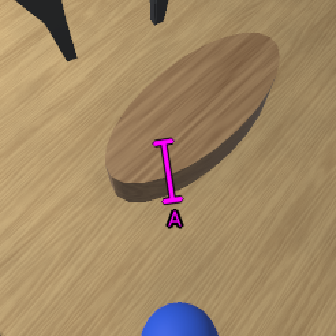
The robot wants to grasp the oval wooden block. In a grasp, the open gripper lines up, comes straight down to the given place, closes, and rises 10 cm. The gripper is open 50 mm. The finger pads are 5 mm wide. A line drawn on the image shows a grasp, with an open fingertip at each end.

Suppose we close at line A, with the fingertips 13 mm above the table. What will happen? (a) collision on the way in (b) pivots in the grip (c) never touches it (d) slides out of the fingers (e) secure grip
a
